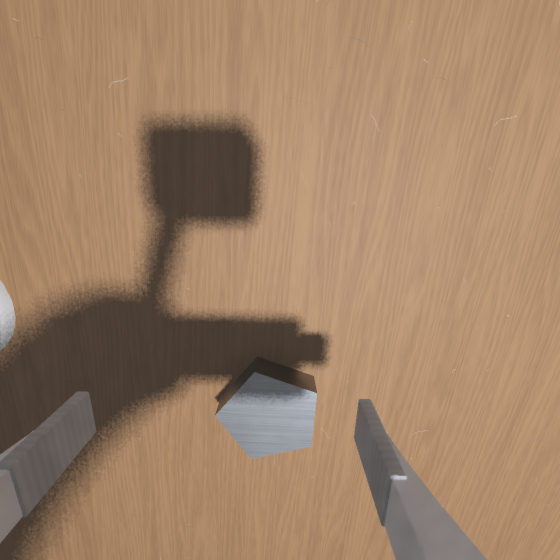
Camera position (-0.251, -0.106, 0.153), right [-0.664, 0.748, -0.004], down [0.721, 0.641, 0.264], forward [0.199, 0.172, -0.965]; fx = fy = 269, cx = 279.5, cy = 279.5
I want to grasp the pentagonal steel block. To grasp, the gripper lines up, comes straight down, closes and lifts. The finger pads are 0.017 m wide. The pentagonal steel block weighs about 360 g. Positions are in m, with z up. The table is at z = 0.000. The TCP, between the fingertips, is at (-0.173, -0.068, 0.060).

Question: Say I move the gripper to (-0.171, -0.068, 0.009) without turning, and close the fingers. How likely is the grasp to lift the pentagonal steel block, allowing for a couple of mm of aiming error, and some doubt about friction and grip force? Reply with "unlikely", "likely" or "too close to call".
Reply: unlikely

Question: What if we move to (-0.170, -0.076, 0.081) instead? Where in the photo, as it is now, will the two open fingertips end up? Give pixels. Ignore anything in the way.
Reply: (29, 449) and (350, 458)

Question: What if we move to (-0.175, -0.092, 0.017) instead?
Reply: (110, 328) and (307, 333)

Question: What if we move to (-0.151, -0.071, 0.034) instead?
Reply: (100, 399) and (308, 405)

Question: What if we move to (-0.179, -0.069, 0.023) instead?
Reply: (144, 354) and (344, 359)

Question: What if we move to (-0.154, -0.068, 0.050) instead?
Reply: (86, 421) and (320, 427)

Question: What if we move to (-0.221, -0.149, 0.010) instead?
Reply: (70, 191) and (285, 198)
